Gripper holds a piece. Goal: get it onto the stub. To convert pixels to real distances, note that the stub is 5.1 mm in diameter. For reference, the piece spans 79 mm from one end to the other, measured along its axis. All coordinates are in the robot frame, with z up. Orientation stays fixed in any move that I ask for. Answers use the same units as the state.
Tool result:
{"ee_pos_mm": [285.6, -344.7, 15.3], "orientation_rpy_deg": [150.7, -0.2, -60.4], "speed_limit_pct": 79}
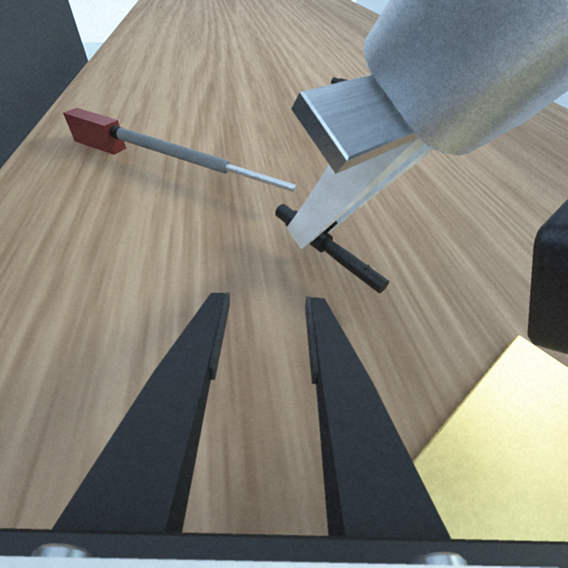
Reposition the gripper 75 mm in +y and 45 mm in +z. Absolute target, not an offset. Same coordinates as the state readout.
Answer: [285.6, -269.7, 60.3]
